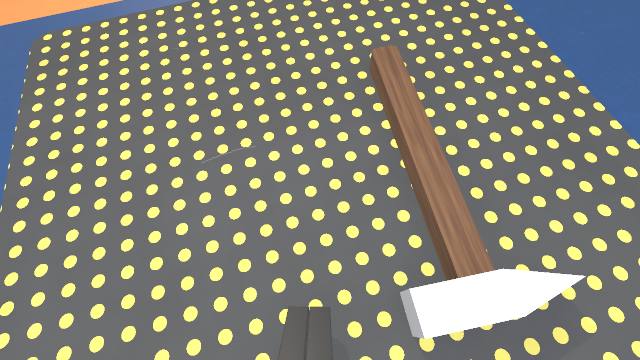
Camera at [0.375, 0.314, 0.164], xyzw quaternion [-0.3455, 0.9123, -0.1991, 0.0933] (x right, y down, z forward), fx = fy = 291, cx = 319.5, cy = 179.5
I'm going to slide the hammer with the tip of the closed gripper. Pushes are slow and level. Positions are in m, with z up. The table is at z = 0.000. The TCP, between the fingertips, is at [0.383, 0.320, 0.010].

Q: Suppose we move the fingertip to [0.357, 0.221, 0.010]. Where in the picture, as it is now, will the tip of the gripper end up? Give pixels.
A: [464, 203]

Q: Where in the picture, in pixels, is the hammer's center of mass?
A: [467, 277]

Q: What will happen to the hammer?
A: It slides, and turns clockwise by about 35° (seen from above).

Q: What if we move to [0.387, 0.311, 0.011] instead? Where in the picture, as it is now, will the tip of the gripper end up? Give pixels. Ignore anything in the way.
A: [315, 295]
